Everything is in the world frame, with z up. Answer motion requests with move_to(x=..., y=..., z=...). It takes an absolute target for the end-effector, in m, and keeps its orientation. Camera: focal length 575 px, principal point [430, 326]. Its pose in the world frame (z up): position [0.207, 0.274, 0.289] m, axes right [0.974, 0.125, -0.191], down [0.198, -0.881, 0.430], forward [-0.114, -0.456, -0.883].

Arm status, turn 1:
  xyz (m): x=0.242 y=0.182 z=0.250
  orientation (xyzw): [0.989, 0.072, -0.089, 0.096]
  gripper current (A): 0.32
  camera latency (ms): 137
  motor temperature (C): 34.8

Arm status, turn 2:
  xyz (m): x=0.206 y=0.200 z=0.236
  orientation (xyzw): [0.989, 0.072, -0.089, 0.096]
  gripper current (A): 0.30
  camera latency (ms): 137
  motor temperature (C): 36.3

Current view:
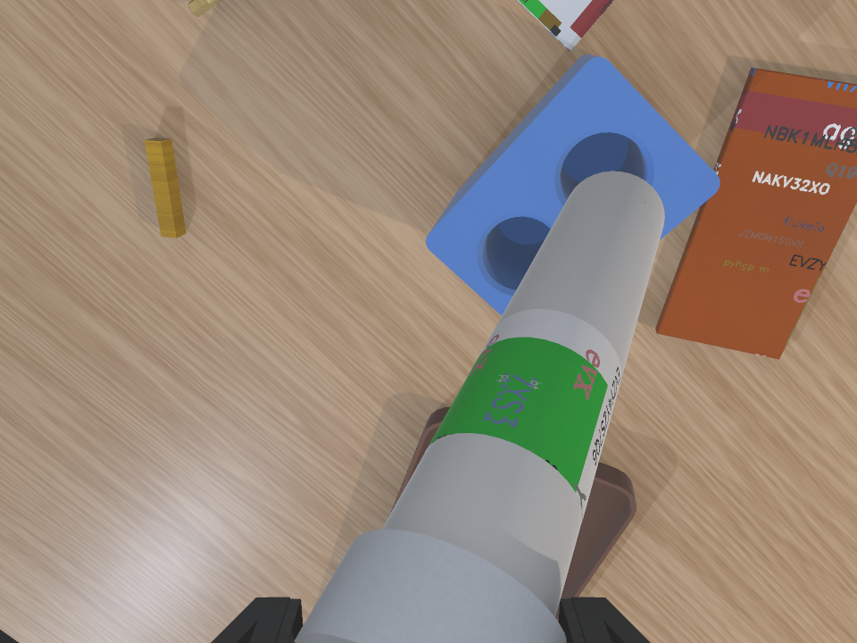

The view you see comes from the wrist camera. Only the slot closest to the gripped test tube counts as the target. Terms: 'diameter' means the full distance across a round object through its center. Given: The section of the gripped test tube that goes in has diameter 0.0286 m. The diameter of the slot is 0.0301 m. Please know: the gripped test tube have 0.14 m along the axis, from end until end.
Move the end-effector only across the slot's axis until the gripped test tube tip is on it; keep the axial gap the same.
move_to(x=0.205, y=0.203, z=0.236)

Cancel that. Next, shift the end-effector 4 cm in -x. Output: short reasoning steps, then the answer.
Now at x=0.206 y=0.200 z=0.236
Move by x=-0.040 y=0.000 z=0.000
x: 0.206 - 0.040 = 0.166
y: 0.200 + 0.000 = 0.200
z: 0.236 + 0.000 = 0.236
Answer: move_to(x=0.166, y=0.200, z=0.236)
